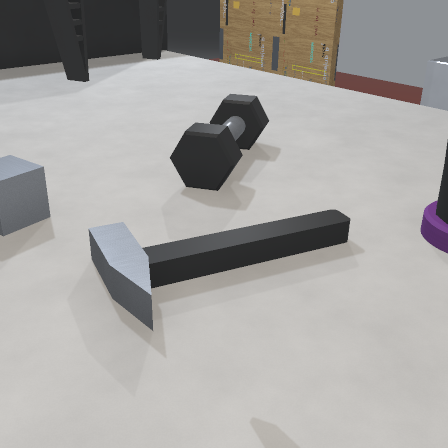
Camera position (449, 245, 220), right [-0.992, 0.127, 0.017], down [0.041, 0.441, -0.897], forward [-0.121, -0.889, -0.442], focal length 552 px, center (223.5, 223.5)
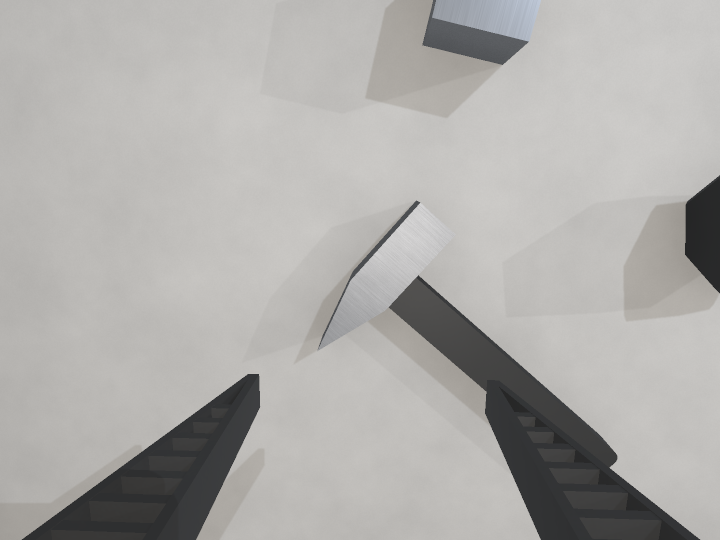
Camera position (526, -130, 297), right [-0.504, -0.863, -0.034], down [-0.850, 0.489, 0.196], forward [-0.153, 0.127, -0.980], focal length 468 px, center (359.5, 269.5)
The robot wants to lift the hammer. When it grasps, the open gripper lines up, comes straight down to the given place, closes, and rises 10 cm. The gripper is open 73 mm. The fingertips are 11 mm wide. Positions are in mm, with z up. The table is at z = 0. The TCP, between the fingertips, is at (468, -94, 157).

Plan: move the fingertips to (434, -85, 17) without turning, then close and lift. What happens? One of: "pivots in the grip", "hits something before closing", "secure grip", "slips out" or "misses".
hits something before closing
